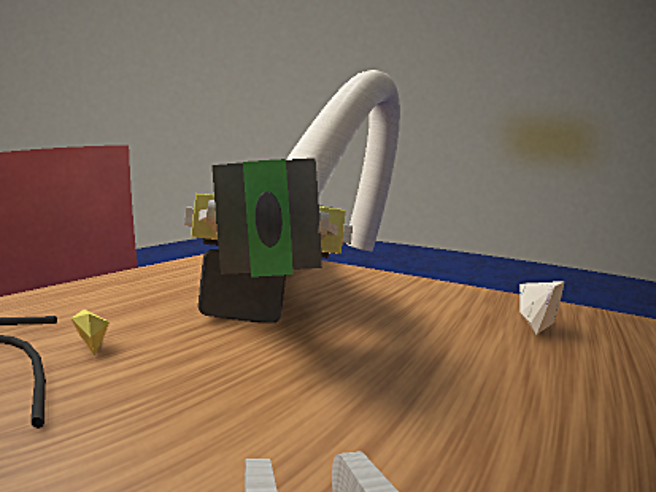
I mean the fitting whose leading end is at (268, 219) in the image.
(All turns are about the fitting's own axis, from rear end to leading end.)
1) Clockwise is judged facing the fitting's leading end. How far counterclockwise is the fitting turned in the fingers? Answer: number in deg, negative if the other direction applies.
10
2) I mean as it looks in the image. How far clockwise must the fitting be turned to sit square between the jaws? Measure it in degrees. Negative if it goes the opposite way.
10
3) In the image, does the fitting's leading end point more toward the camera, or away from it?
Toward
